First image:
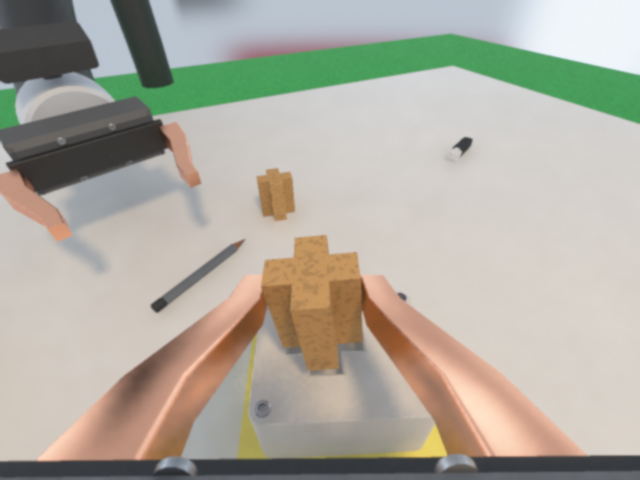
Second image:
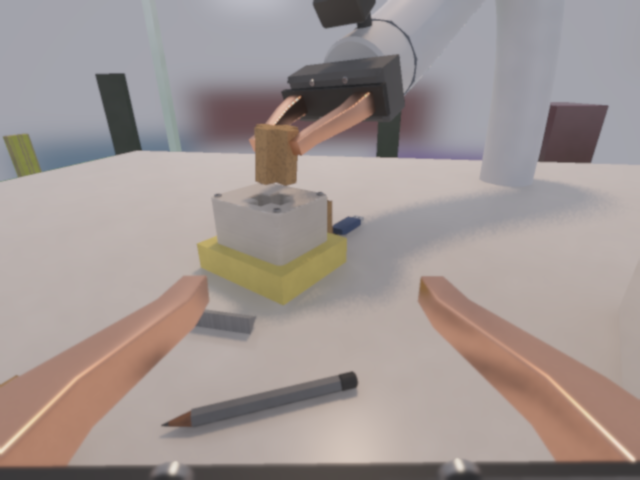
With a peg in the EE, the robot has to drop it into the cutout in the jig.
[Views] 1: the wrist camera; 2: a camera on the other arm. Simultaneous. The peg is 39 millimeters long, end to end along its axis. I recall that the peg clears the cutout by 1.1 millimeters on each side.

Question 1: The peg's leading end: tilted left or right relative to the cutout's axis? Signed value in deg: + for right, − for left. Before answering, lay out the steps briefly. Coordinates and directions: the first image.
Leading end at [322, 331]
30 mm back along its center line: [313, 285]
If it were straight, that would be at [321, 282]
The difference has a component of 7.9 px left
At about 2.88 px/mm, that's 7.9 / 2.88 = 2.7 mm
Its upper end leans asin(2.7 / 30) = 5° that way, so its leading end points right
Answer: 5
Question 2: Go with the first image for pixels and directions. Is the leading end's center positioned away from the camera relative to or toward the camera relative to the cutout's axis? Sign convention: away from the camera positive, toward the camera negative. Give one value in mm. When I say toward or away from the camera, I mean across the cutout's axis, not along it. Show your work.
The first image: leading end at [322, 331], cutout at [324, 337]
The second image: leading end at [276, 179], cutout at [270, 198]
Let g be the gap along the axis, d the offset away from the first image's camera, and s the offset to the right in the first image
s ≈ -0.9 mm
In the first image it looks 2.0 mm out along the axis: 0.54 g + 0.84 d = 2.0
In the second image it looks 14.1 mm out along the axis: 0.96 g - 0.19 d + 0.21 s = 14.1
Solving: g = 13.6 mm, d = -6.4 mm
Answer: -6.4
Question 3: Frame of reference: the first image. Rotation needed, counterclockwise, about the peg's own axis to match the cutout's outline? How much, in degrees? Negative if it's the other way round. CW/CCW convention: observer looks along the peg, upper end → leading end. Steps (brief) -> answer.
Across its leading end, its midline runs from [283, 334] to [361, 329]
Matched to the cutout, that would run from [283, 335] to [361, 328]
So it's rolled about 2° clockwise
Answer: 2
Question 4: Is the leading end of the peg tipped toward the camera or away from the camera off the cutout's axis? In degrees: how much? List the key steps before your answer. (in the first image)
Leading end at [322, 331]
30 mm back along its center line: [313, 285]
If it were straight, that would be at [321, 282]
The difference has a component of 2.0 px toward the camera
At about 2.18 px/mm, that's 2.0 / 2.18 = 0.9 mm
Its upper end leans asin(0.9 / 30) = 2° that way, so its leading end points away from the camera
Answer: Away, 2°
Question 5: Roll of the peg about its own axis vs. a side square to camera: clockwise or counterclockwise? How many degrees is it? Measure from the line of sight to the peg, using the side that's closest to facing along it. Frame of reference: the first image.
Clockwise, 8°
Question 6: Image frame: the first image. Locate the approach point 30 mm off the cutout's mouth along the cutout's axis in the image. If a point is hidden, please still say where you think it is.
[323, 294]
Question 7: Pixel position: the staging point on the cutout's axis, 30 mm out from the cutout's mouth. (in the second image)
[267, 159]
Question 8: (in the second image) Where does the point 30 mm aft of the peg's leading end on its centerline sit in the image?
[276, 139]
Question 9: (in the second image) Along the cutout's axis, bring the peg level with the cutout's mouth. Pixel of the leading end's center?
[277, 197]
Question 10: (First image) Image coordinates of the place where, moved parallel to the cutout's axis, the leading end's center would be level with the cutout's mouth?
[322, 349]
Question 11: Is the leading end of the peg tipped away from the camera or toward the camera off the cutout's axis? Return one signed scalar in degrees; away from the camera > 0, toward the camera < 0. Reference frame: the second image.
3
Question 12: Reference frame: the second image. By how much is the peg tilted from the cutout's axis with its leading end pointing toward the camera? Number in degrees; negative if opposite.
-3
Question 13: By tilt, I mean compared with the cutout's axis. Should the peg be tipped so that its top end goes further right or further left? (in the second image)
left
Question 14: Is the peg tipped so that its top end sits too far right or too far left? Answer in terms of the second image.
right
